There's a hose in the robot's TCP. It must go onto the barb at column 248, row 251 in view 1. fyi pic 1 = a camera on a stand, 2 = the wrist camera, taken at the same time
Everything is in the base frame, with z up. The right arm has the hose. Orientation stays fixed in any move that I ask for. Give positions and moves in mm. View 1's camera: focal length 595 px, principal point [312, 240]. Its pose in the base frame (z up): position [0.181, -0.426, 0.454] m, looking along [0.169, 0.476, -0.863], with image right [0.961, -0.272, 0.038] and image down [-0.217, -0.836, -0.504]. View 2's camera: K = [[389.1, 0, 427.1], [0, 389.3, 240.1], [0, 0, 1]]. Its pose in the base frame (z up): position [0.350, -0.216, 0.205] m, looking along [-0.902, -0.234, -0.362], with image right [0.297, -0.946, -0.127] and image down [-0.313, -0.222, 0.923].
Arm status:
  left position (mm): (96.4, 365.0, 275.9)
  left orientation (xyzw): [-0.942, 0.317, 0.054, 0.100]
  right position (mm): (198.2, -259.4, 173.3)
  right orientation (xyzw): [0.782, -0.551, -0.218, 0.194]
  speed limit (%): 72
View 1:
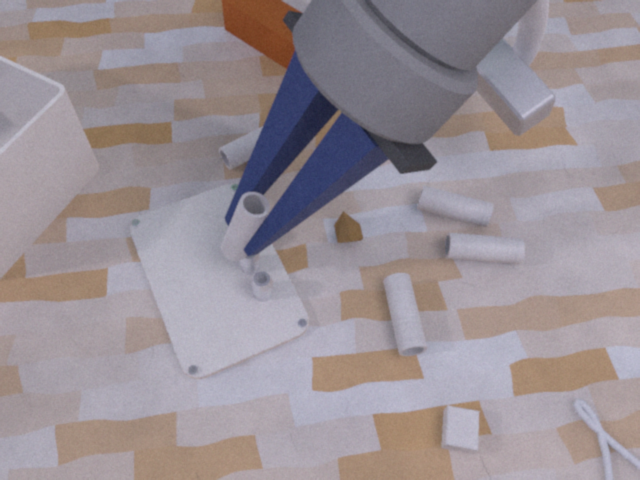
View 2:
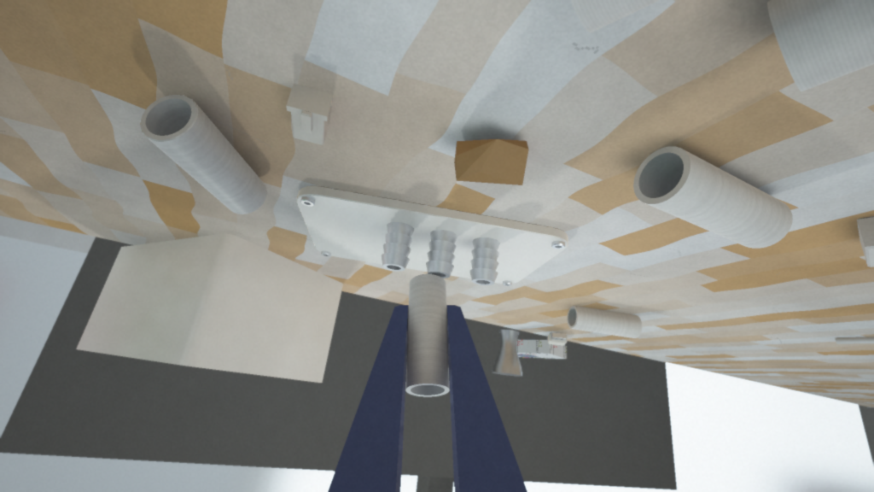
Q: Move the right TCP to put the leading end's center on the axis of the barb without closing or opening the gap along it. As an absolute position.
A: (205.7, -261.6, 173.3)
